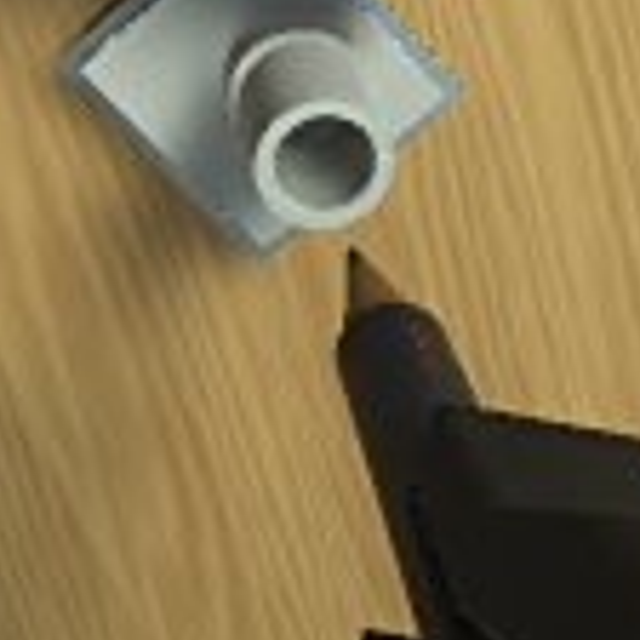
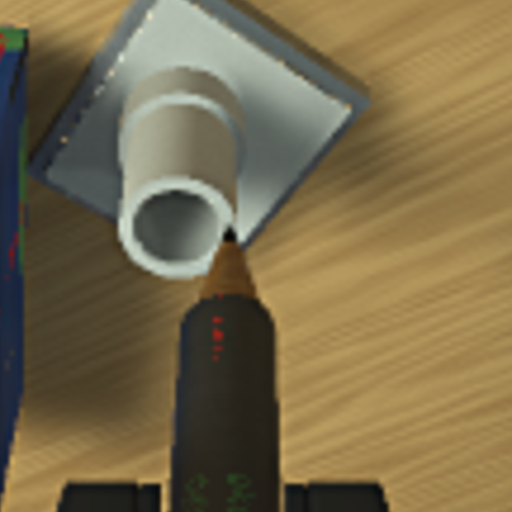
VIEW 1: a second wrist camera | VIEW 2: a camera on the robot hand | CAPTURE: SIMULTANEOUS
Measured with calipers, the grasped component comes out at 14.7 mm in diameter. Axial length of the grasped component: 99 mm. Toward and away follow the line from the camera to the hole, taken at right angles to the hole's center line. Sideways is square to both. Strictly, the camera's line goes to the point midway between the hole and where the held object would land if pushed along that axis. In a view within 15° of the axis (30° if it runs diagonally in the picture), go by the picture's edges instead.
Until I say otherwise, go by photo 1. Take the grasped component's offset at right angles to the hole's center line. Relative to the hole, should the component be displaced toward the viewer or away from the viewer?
Toward the viewer
